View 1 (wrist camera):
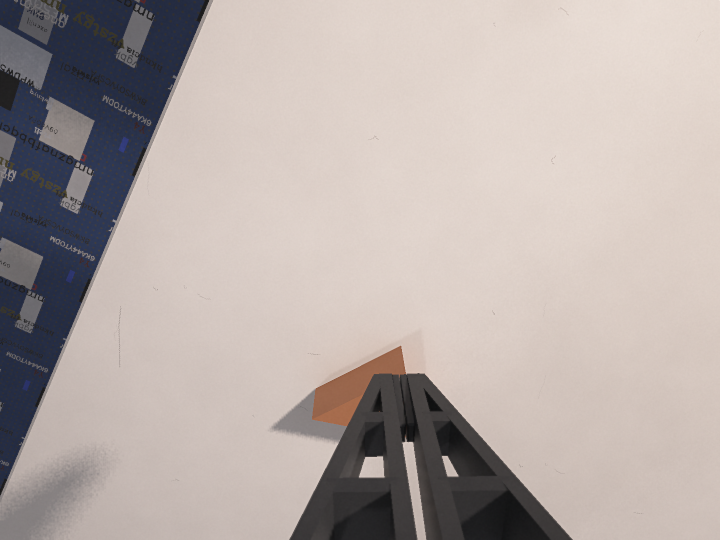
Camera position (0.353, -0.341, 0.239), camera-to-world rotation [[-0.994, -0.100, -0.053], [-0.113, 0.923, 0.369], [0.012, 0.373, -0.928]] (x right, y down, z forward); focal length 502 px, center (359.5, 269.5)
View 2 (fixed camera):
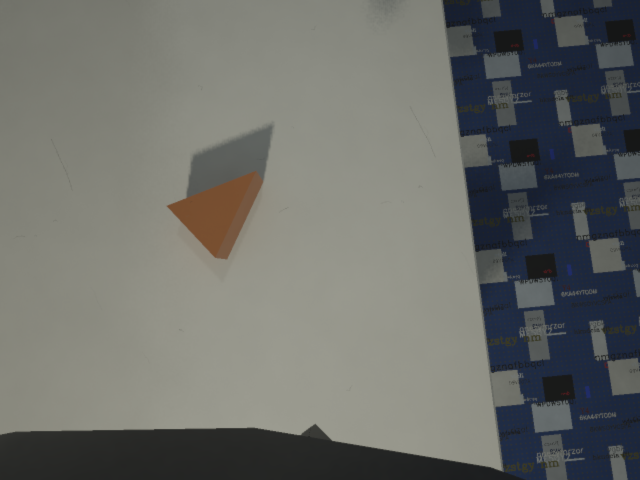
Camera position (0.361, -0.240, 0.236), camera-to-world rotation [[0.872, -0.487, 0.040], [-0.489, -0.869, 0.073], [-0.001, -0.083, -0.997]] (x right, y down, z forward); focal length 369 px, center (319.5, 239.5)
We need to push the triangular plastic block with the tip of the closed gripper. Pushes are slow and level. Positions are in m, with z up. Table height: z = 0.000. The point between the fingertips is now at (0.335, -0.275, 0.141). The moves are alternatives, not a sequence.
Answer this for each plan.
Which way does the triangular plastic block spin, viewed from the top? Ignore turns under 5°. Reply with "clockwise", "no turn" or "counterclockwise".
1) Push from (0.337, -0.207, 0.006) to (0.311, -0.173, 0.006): clockwise
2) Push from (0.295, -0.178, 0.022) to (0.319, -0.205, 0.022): counterclockwise
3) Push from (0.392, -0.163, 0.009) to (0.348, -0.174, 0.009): no turn
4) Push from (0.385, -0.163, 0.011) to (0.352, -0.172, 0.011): no turn
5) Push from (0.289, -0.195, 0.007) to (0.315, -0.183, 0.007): no turn
